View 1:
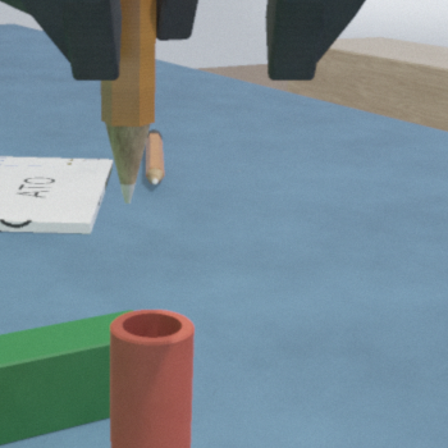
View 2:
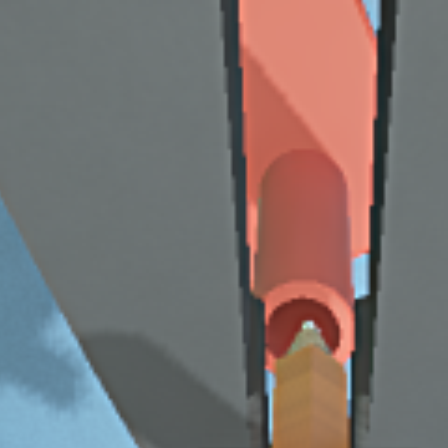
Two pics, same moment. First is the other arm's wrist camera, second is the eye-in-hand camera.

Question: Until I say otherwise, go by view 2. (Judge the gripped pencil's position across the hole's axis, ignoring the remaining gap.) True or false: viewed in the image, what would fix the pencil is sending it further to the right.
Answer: False
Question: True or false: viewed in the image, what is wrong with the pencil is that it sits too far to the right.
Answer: True
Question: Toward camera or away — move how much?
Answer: 11.1 mm away from the camera.
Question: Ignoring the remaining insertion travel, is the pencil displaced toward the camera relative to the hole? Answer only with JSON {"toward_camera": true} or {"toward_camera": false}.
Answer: {"toward_camera": true}
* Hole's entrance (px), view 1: (152, 325)
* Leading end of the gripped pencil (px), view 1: (127, 202)
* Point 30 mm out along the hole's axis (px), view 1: (154, 164)
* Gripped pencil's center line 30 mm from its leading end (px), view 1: (128, 37)
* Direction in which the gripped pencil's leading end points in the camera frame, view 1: [-0.03, 0.94, 0.33]
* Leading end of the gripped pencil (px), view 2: (309, 324)
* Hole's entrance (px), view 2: (302, 334)
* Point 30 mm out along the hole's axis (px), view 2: (302, 443)
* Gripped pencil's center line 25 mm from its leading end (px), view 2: (309, 424)
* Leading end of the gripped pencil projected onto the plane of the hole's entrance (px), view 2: (309, 257)
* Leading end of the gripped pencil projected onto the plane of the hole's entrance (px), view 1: (127, 303)
